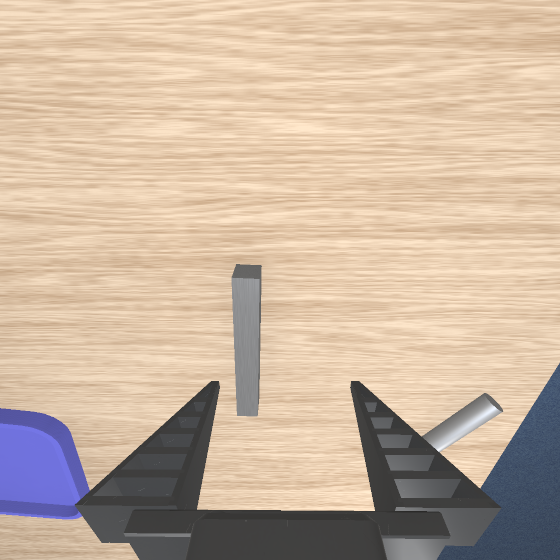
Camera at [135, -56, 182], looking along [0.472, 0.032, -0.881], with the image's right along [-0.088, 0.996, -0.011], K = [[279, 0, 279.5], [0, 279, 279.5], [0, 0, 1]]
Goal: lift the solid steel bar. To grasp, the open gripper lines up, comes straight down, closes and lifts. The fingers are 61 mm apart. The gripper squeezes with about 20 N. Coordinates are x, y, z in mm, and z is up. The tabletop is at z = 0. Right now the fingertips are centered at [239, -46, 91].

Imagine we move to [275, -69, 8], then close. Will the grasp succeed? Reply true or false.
true
